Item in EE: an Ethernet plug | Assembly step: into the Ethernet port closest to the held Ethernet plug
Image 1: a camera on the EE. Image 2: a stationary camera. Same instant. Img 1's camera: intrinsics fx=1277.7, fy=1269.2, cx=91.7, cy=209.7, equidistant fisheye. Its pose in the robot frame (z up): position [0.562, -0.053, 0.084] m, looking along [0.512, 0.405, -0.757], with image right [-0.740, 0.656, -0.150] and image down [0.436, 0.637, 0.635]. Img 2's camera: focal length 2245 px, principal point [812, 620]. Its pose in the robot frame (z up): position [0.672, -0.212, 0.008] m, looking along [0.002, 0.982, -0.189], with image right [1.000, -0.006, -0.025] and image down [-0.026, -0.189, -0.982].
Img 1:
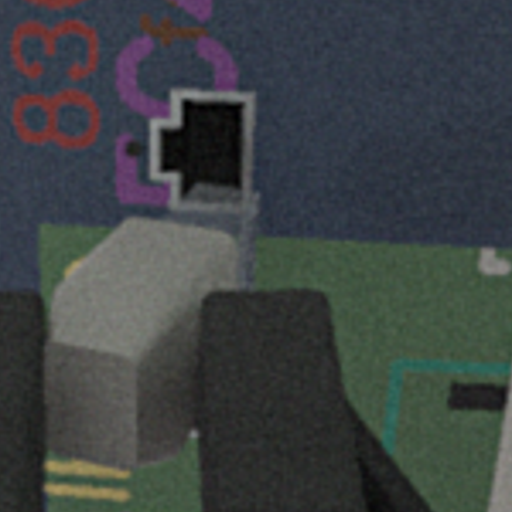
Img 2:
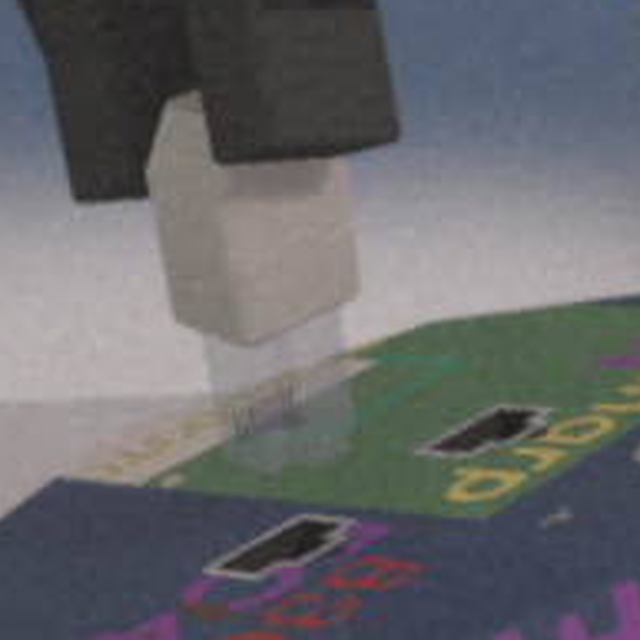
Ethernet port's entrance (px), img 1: [211, 152]
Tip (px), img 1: [226, 238]
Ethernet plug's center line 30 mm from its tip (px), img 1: [118, 372]
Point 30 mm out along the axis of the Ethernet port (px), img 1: [185, 271]
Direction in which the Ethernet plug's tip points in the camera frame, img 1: [0.39, -0.36, 0.85]
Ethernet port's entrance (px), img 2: [279, 546]
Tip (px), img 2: [290, 445]
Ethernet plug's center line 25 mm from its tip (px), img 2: [253, 209]
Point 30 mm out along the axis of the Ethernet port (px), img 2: [183, 253]
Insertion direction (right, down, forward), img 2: [0.20, 0.89, 0.40]
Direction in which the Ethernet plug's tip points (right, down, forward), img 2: [0.01, 0.84, 0.54]
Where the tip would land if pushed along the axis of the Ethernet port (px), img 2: [313, 517]
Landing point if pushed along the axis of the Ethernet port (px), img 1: [230, 210]

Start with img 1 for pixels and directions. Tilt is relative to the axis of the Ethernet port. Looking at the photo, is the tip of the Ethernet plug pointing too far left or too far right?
It's pointing too far right.

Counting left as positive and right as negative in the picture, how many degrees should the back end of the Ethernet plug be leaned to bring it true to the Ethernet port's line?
-14°

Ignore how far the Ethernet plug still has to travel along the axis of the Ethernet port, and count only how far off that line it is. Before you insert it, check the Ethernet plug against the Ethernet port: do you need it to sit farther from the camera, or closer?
Closer

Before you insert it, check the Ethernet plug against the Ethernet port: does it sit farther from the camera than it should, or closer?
Farther

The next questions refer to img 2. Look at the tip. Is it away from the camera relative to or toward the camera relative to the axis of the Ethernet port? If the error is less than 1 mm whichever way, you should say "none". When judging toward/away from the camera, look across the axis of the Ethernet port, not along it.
Away
